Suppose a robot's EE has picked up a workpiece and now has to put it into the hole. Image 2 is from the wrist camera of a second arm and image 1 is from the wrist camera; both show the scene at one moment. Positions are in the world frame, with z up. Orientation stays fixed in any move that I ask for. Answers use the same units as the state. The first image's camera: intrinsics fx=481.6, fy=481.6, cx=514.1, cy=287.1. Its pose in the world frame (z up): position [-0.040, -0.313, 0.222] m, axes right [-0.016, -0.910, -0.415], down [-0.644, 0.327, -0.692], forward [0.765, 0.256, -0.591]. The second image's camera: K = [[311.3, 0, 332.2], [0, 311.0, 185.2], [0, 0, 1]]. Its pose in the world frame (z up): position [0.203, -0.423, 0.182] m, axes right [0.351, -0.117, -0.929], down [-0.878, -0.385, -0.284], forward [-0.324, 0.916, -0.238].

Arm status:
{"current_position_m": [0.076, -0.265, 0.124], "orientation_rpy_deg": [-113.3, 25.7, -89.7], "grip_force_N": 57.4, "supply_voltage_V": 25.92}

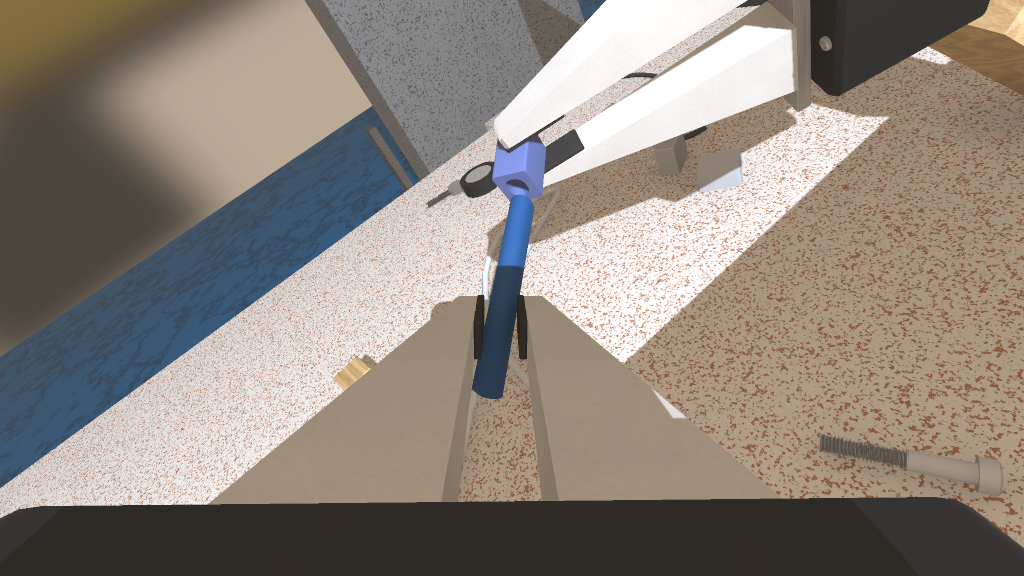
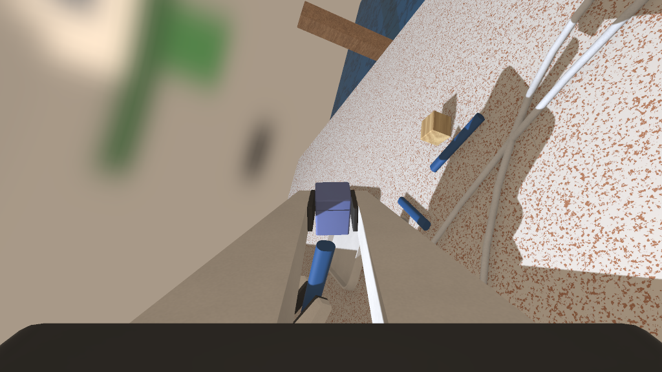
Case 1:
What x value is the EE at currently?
0.076 m
